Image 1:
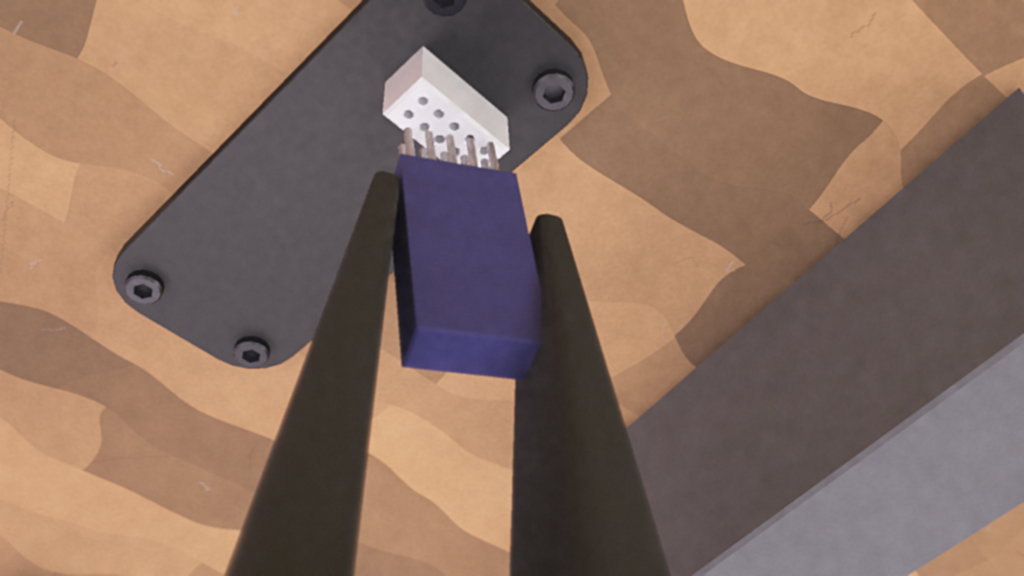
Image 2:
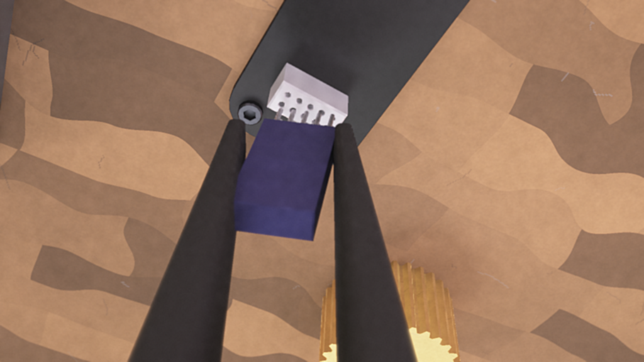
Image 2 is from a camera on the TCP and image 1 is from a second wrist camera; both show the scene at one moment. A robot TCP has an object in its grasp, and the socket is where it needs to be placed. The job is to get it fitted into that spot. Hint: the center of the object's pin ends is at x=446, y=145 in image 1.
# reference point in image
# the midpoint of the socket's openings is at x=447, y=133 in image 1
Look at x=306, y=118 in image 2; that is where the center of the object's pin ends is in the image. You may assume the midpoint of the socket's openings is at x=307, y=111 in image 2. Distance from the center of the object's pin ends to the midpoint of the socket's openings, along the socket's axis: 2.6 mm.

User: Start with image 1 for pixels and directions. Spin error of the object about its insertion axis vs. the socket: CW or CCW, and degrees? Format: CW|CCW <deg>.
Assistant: CCW 28
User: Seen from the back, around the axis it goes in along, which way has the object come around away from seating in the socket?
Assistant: Counterclockwise
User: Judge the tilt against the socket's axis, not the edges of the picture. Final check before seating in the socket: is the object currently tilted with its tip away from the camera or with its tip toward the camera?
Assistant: It is tilted with its tip 4° toward the camera.
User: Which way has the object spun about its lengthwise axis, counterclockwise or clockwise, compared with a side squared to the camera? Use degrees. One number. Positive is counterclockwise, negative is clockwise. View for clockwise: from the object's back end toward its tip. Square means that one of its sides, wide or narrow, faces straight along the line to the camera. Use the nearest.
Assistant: -22
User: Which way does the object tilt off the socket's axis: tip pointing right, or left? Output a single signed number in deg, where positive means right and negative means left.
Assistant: -5
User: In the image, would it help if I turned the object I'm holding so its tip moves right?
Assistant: Yes
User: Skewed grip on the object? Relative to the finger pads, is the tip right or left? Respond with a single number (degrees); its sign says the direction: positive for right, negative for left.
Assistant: -9
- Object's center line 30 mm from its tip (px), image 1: x=472, y=329
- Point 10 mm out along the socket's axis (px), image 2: x=303, y=139
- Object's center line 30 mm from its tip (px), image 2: x=275, y=207
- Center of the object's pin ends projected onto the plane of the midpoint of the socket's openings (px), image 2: x=307, y=111
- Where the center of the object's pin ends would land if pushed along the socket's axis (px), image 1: x=446, y=134
